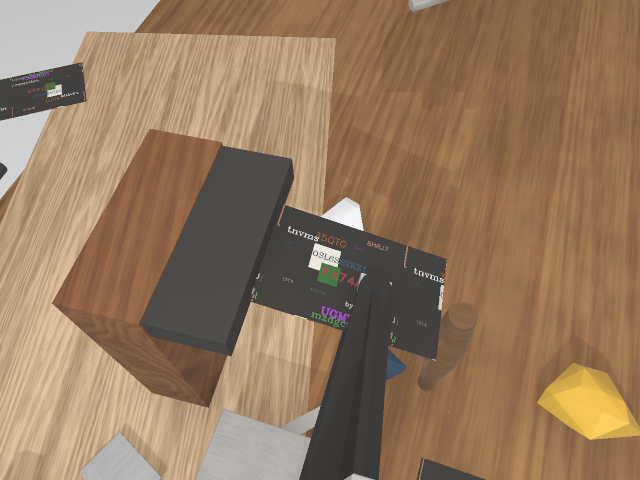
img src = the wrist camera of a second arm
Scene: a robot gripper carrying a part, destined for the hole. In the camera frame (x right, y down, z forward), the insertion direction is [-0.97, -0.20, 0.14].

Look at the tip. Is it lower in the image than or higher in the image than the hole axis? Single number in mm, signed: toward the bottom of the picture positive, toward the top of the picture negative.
7.5
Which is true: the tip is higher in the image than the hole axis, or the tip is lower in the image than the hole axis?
Lower
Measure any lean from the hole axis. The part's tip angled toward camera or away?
toward
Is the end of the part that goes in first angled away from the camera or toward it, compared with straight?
toward
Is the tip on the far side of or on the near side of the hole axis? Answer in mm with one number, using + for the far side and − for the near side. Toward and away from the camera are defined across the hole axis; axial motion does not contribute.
-4.8
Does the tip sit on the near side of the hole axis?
Yes
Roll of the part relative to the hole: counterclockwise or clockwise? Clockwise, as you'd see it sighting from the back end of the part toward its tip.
Clockwise
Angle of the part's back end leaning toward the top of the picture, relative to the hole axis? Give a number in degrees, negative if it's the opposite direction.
-6
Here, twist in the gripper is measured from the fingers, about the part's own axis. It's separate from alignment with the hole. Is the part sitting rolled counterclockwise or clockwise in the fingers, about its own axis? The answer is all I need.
Counterclockwise
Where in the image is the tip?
(266, 249)
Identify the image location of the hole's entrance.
(269, 233)
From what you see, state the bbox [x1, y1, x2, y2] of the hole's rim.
[251, 185, 286, 286]
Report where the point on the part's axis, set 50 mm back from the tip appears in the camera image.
(369, 283)
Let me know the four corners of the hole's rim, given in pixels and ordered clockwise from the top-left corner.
(286, 185), (286, 188), (251, 286), (251, 284)
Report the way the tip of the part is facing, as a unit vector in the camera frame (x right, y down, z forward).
[-0.95, -0.31, -0.07]
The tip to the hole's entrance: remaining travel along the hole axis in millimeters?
1.0 mm
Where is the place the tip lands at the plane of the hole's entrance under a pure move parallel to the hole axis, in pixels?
(263, 248)
